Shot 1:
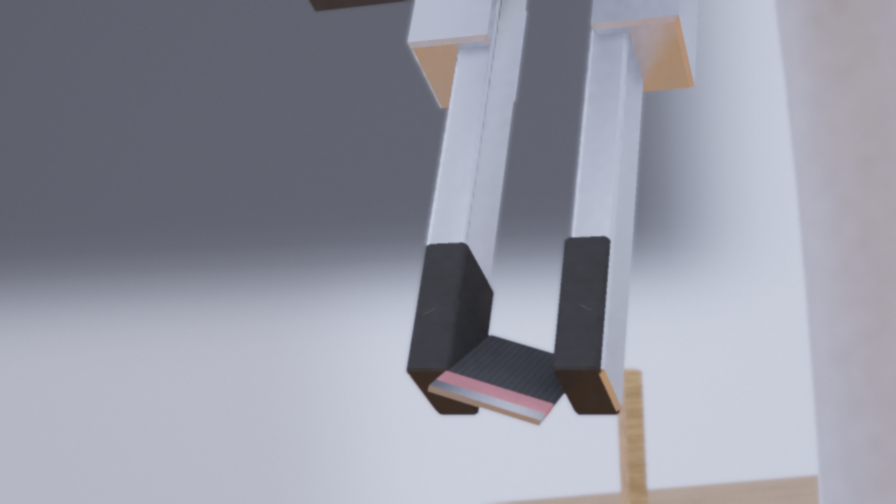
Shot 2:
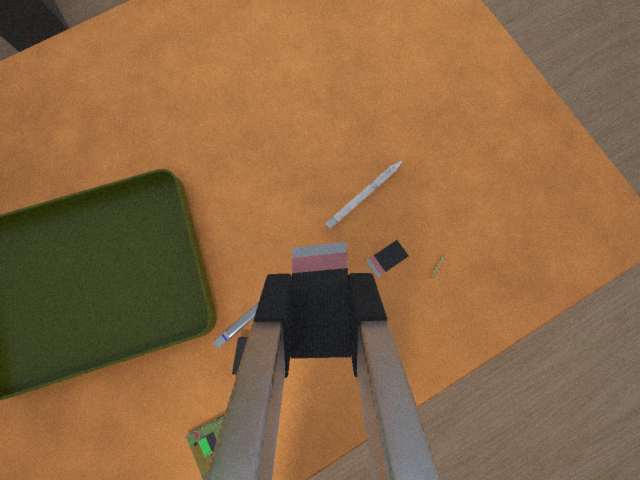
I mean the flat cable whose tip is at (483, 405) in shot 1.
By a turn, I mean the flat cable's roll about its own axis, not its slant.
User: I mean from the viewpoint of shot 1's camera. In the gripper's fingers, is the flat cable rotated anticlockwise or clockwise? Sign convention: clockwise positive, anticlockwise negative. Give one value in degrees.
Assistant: 18
